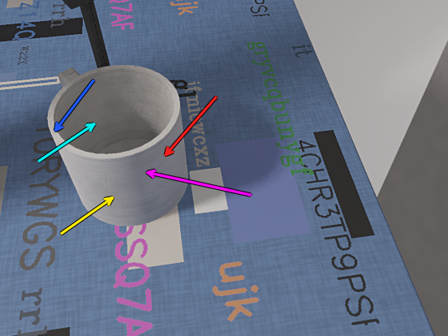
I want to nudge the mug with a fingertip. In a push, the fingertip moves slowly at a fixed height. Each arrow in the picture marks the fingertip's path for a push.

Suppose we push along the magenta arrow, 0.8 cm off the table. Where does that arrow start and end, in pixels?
From (250, 194) to (147, 172)

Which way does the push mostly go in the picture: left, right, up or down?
left

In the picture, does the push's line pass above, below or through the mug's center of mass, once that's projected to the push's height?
Through it

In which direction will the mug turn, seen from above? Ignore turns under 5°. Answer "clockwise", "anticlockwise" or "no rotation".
no rotation
